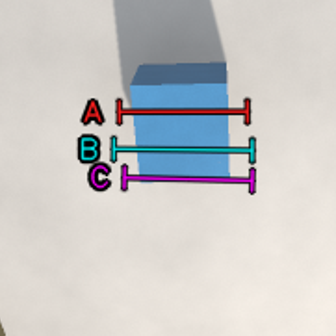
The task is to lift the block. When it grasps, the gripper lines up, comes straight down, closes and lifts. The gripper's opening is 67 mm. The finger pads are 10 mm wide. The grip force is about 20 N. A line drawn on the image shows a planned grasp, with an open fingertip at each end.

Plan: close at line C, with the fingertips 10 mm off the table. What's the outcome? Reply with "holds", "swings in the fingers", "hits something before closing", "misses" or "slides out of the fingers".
misses
